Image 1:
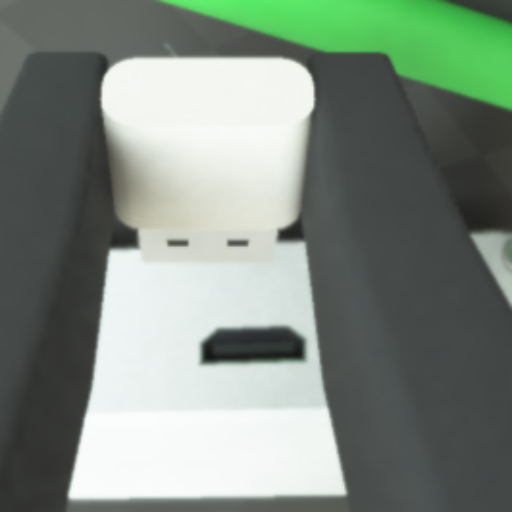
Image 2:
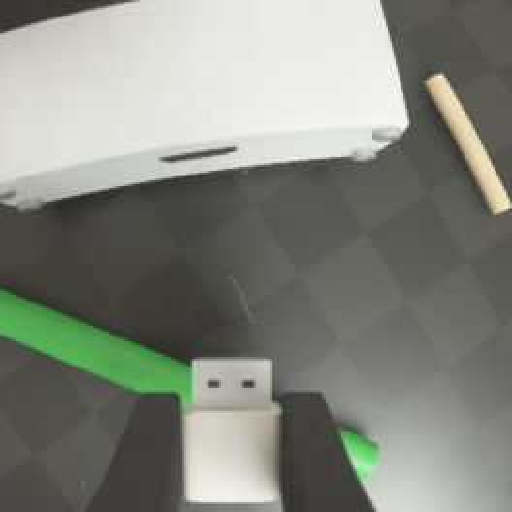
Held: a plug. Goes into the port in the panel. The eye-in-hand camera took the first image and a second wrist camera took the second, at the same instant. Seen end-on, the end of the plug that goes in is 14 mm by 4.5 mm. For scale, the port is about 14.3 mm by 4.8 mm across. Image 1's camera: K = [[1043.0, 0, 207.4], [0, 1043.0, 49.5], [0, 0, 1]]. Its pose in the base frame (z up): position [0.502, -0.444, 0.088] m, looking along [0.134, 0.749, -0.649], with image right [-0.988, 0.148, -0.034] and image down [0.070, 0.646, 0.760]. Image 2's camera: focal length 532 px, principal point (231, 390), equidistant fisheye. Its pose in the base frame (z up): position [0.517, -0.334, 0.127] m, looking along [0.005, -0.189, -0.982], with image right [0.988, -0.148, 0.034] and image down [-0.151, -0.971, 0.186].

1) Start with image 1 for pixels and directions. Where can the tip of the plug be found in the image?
(207, 245)

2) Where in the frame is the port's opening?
(252, 345)

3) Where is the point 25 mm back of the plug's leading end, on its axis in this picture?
(207, 100)

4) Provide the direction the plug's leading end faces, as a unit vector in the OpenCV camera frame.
[0.00, 0.66, 0.75]

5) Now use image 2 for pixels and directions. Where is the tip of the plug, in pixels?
(231, 358)

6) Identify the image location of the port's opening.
(198, 154)

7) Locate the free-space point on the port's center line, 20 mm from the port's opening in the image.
(213, 254)

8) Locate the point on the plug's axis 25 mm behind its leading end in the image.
(231, 487)

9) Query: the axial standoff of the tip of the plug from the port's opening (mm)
39.6 mm

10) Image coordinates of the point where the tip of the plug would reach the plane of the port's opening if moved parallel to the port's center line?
(198, 145)

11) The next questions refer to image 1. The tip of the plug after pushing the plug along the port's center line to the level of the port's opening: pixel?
(250, 392)

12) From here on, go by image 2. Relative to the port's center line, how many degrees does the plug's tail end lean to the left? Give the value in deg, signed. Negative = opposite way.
8

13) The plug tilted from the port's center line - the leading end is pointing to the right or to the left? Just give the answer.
Right

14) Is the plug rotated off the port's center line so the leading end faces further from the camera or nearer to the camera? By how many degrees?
0°

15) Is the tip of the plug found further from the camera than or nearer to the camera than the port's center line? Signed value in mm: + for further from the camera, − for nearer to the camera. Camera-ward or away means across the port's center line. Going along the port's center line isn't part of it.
-6.8

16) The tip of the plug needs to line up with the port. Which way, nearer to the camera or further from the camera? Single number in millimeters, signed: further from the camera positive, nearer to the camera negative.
6.8

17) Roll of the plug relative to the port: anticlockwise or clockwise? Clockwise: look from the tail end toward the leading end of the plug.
Anticlockwise
